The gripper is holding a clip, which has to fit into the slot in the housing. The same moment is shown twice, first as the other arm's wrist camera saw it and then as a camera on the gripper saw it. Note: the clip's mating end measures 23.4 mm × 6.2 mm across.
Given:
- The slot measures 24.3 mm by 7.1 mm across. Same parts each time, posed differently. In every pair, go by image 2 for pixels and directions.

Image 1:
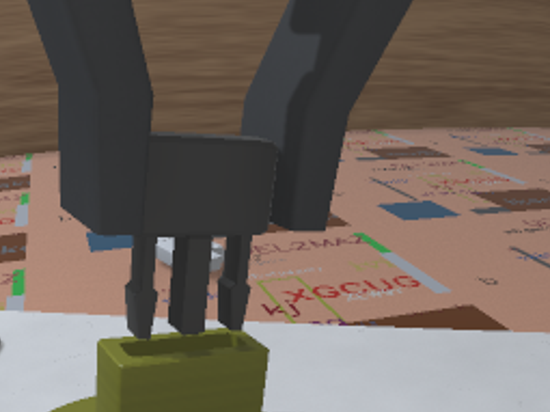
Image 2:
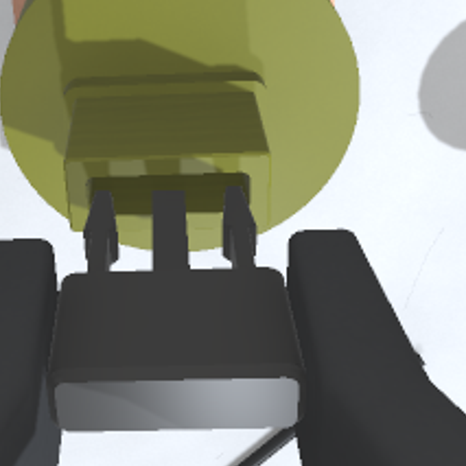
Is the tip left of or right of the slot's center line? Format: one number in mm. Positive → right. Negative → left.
0.0

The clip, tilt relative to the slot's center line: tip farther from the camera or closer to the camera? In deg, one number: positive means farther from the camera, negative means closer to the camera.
0

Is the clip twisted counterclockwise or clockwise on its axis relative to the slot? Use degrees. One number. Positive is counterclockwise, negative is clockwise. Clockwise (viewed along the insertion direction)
0

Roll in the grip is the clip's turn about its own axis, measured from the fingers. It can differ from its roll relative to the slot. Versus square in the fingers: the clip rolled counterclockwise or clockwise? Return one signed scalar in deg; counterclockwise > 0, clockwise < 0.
0

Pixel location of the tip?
(168, 206)

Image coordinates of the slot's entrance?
(168, 194)

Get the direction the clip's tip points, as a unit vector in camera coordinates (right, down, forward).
[0.02, -0.43, 0.90]

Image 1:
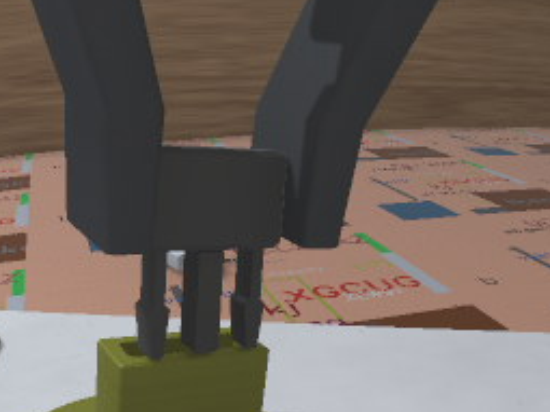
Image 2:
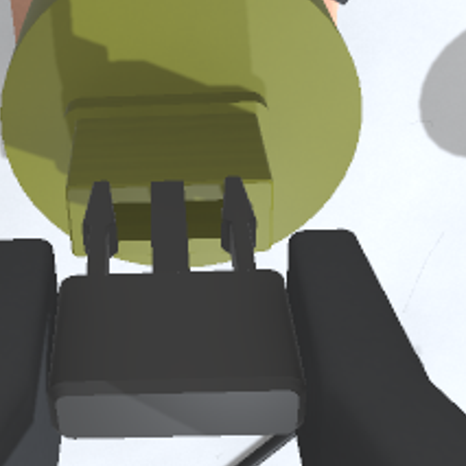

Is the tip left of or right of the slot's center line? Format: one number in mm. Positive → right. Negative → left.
-0.2

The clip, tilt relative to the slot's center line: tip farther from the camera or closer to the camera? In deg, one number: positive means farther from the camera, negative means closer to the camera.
-4

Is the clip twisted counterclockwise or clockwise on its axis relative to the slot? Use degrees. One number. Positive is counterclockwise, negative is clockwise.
0

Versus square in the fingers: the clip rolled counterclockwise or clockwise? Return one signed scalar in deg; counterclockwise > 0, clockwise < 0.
0

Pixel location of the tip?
(167, 195)

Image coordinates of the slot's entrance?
(170, 220)

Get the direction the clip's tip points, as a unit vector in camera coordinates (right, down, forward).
[0.01, -0.51, 0.86]

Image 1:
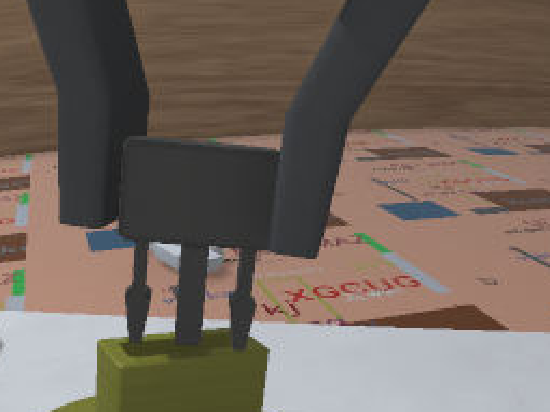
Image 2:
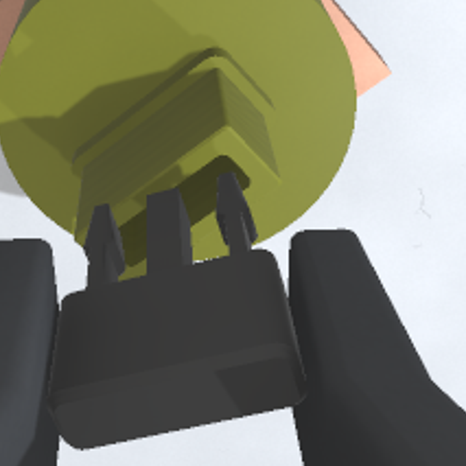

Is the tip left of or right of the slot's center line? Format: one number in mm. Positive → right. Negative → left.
-1.0

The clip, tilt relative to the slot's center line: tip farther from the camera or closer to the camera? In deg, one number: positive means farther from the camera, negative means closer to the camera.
0

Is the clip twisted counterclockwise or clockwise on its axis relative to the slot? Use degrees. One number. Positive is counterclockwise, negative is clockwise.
-24

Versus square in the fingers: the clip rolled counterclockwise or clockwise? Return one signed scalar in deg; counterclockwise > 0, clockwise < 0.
15

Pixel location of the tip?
(168, 206)

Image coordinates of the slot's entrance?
(175, 212)

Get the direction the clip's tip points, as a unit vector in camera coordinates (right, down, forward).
[0.02, -0.43, 0.90]

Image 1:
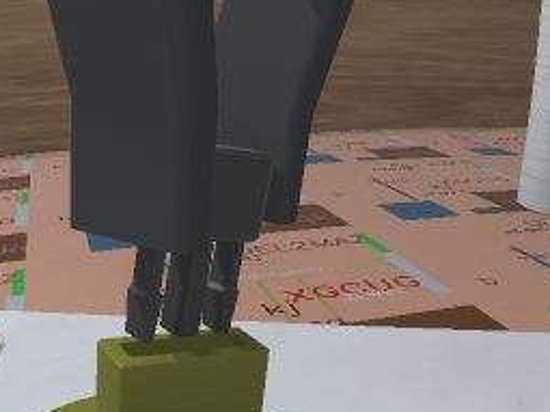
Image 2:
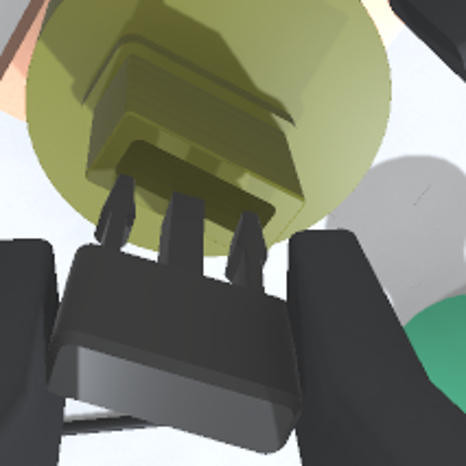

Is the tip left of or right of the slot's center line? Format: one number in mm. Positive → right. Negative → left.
-2.1

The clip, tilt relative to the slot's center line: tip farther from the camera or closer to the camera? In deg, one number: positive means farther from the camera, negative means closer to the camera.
3

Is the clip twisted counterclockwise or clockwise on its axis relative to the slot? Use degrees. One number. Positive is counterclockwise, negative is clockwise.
14

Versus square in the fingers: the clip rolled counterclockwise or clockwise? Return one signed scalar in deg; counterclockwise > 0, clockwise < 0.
-19

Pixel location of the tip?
(182, 211)

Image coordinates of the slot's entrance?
(196, 190)

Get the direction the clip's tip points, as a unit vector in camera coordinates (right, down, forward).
[0.10, -0.39, 0.92]

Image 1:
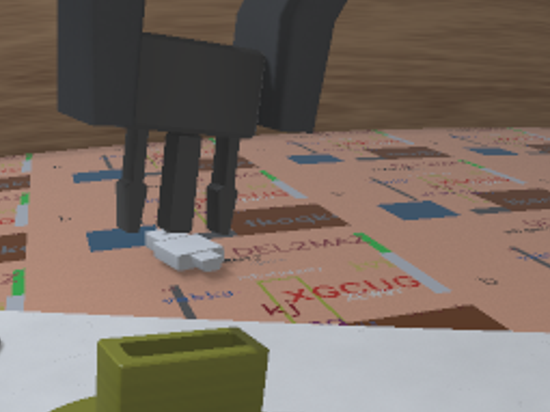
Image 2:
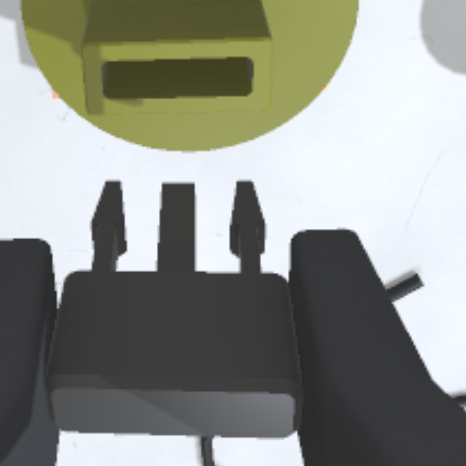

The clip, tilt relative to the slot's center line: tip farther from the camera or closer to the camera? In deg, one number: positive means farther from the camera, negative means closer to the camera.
-3

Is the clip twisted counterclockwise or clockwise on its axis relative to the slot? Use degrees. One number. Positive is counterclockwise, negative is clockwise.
0

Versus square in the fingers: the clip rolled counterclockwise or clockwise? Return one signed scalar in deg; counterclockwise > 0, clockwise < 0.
0

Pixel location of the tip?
(179, 197)

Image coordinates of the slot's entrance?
(177, 78)

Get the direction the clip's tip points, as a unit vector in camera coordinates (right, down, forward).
[0.08, -0.50, 0.86]

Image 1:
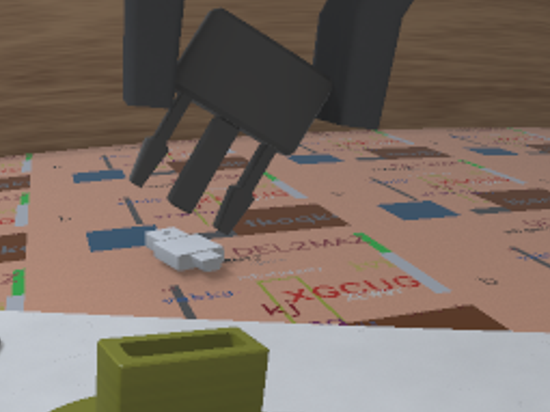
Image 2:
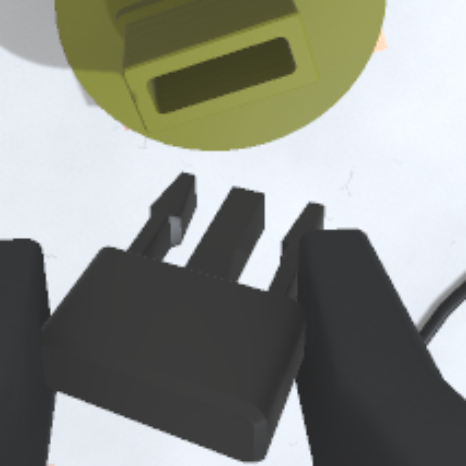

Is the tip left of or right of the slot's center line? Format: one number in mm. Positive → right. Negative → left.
0.7

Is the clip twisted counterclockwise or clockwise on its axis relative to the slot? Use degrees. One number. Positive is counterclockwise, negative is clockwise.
-17

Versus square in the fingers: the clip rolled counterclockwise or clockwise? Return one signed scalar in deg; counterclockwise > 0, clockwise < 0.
1

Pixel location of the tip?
(250, 205)

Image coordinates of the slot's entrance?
(220, 76)

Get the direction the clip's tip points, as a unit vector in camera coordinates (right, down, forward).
[0.44, -0.46, 0.77]
